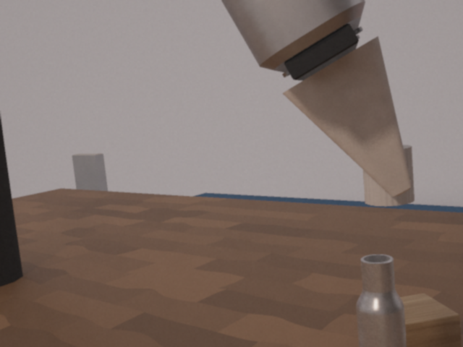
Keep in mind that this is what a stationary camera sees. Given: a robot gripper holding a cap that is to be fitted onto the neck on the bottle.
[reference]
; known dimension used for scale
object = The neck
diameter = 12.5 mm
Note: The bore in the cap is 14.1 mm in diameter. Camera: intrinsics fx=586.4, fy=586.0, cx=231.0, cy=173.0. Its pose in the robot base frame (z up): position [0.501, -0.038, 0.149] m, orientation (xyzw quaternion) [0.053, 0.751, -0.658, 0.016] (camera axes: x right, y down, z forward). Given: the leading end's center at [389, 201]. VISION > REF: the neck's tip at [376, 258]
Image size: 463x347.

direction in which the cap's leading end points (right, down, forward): [0.09, 0.99, 0.13]
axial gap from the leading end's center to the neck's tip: 24 mm
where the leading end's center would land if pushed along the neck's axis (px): [393, 262]

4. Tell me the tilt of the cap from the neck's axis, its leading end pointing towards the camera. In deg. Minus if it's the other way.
0

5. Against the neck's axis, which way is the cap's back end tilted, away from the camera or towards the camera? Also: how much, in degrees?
0°

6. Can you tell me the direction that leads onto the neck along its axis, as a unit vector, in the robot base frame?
[0.00, 0.00, -1.00]

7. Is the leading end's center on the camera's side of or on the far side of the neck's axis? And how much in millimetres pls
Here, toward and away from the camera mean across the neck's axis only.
5 mm to the camera's side

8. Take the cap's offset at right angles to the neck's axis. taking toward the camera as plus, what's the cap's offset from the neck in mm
+5 mm

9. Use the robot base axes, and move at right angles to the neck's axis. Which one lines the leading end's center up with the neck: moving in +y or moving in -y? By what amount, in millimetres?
7 mm -y

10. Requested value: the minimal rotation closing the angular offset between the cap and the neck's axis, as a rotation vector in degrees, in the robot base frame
[0, 0, 0]

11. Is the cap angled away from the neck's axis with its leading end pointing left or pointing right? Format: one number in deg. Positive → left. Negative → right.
0
